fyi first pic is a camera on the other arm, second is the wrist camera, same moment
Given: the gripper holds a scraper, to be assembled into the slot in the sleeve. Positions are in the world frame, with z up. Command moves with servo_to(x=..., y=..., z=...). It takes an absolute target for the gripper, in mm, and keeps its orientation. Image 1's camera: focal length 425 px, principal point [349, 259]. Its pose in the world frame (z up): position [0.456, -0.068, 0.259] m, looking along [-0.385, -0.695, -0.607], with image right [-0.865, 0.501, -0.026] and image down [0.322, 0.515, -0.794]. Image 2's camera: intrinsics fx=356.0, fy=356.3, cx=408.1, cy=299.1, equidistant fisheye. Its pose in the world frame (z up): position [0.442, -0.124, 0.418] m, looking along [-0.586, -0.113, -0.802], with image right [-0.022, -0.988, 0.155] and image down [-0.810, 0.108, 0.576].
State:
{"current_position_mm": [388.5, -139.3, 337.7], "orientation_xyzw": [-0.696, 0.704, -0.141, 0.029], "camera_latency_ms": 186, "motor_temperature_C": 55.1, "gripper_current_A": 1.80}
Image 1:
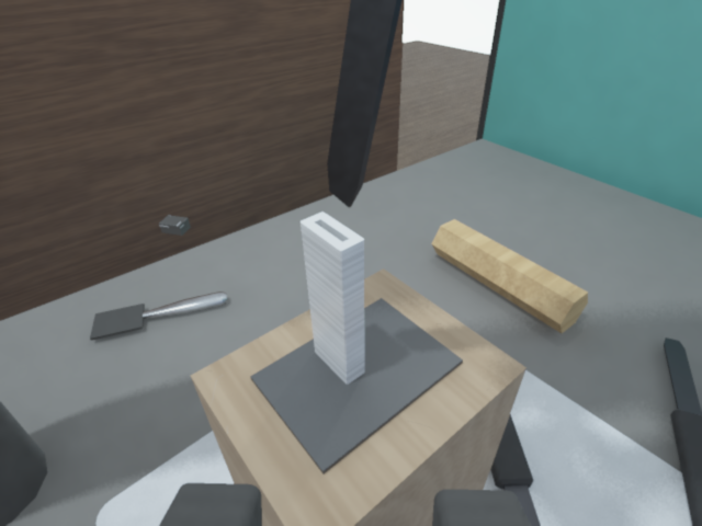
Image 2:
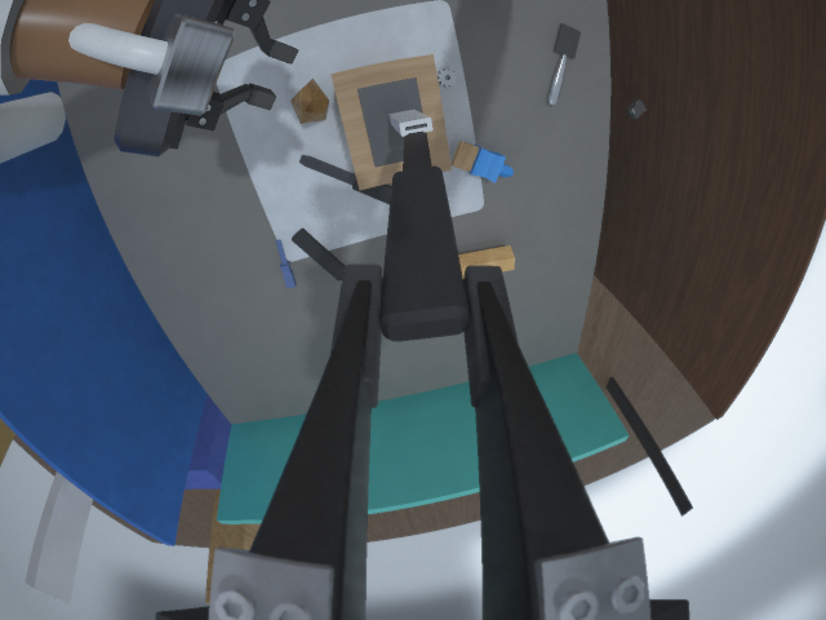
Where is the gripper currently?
[388.5, -139.3, 337.7]
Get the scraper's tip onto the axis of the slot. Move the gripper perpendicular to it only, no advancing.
servo_to(x=390.7, y=-141.8, z=337.7)
